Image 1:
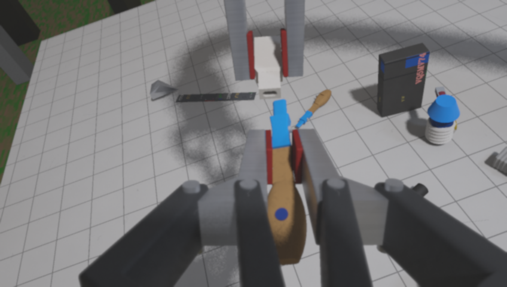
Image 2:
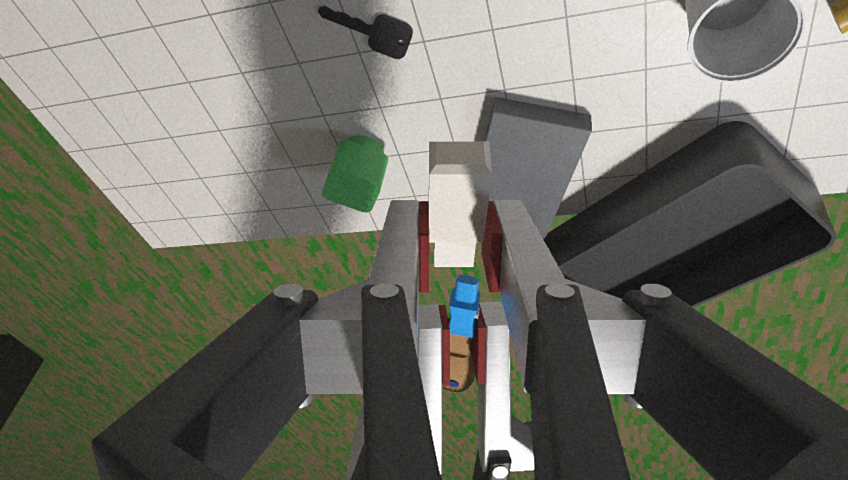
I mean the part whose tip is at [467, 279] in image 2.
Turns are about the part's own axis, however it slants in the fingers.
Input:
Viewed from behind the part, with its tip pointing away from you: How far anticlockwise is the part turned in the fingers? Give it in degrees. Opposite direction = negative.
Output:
15

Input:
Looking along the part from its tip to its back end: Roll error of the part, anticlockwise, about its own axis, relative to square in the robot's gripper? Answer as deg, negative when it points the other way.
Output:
-15
